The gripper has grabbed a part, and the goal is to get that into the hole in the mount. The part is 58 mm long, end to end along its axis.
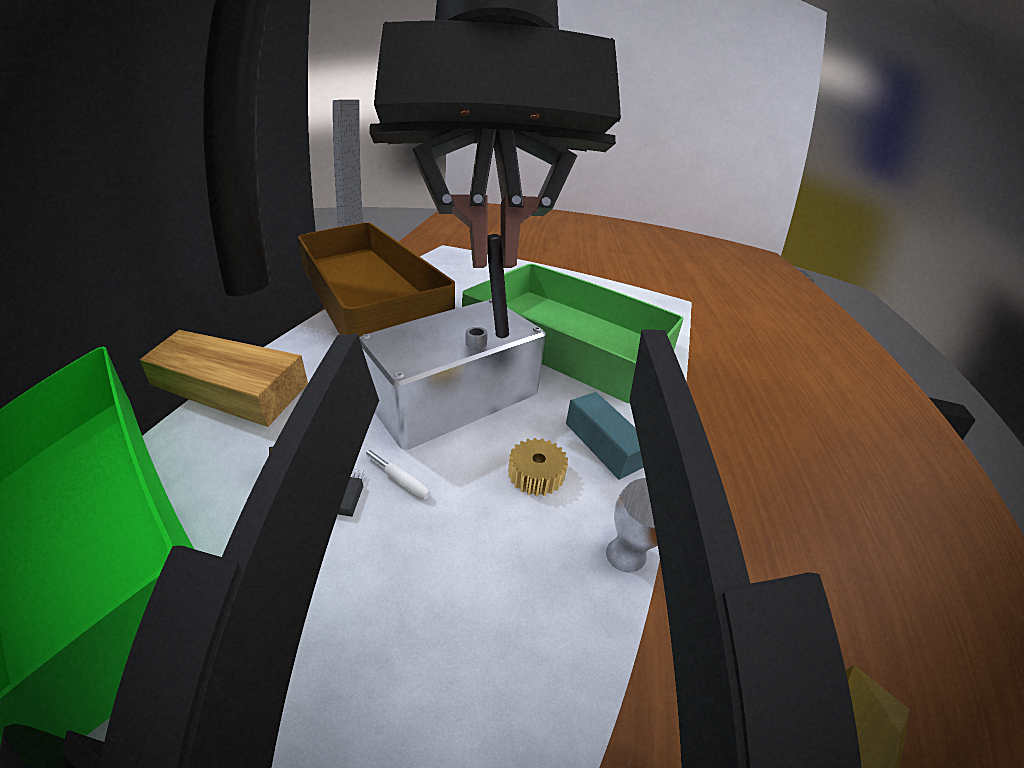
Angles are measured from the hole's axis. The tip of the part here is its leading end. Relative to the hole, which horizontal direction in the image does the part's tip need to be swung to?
Left

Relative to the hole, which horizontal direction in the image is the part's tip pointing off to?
Right

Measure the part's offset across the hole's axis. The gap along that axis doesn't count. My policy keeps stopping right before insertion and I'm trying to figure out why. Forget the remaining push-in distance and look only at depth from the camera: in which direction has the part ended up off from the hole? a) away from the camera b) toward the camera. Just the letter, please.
b

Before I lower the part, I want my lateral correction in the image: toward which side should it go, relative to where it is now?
The left.
